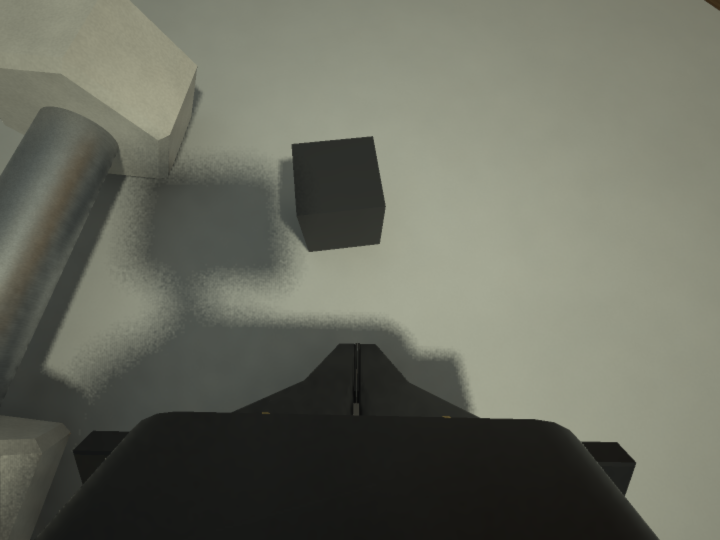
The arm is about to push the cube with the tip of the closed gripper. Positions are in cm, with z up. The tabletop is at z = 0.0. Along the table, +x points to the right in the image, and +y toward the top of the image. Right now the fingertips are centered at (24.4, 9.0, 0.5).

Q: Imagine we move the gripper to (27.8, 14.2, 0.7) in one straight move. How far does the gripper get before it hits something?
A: All the way

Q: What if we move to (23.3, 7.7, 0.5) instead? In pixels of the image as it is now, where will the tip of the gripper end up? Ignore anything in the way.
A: (324, 385)
